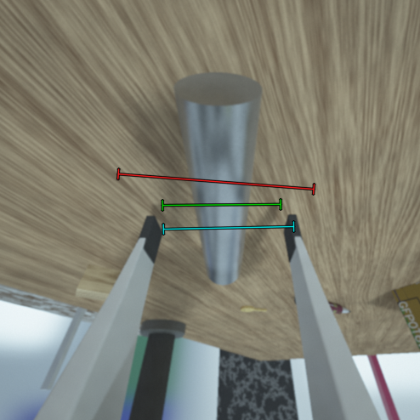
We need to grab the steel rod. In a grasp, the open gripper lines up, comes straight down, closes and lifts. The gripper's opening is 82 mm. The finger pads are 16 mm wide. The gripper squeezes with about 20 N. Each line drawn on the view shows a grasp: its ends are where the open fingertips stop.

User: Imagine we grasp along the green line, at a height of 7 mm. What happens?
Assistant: It's held firmly, and lifts cleanly.
